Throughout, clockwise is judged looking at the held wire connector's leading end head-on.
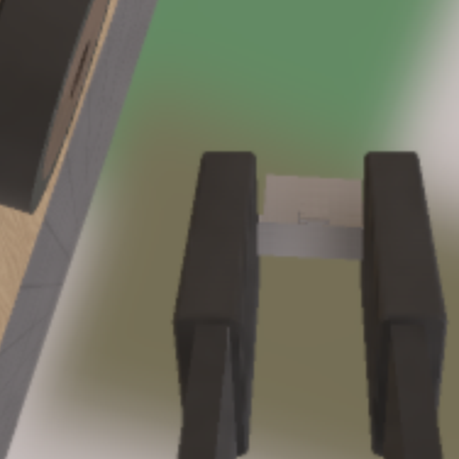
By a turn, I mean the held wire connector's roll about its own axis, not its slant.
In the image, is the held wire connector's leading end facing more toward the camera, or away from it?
Away
